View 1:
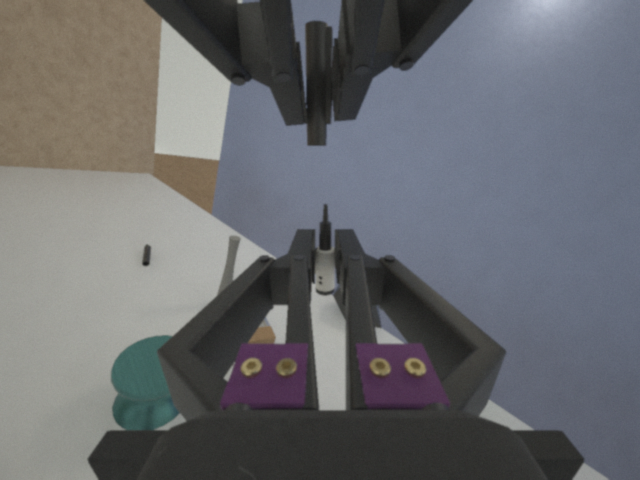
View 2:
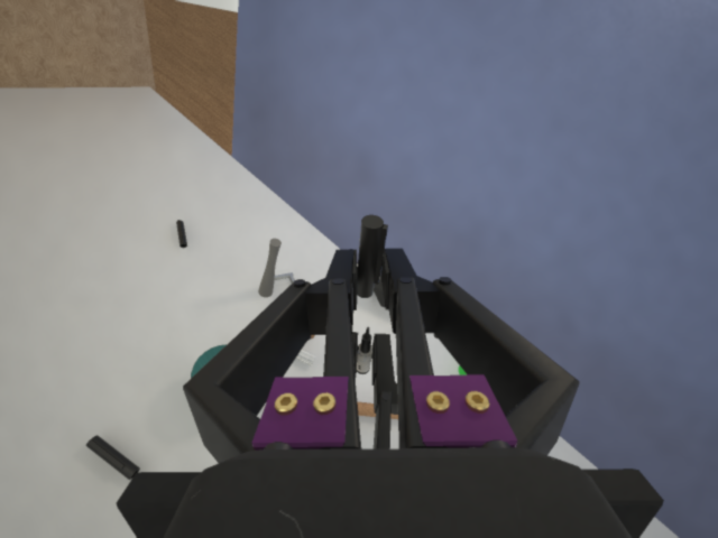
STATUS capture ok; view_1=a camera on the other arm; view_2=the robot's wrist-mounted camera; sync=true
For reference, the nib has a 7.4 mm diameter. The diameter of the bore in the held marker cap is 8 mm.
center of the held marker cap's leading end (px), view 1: (316, 145)
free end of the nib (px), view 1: (325, 204)
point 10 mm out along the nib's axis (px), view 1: (325, 185)
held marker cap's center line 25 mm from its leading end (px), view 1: (316, 91)
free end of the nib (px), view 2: (368, 328)
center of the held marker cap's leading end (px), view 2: (364, 291)
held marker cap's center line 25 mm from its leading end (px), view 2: (367, 261)
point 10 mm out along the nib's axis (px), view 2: (369, 319)
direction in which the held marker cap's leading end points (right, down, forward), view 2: [-0.06, 0.69, 0.72]
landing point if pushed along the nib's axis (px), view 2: (361, 321)
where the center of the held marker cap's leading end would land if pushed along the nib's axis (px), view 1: (317, 202)
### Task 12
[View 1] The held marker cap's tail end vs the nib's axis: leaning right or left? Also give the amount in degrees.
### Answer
0°
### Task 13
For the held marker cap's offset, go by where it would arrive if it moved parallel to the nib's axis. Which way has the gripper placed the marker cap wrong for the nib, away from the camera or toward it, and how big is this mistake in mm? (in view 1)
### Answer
Away from the camera, 5.0 mm.
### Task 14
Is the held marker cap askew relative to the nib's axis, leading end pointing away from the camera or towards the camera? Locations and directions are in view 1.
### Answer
away
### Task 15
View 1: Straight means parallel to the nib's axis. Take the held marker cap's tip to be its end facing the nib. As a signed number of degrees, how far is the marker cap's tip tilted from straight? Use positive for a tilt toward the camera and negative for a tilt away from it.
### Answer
-2°
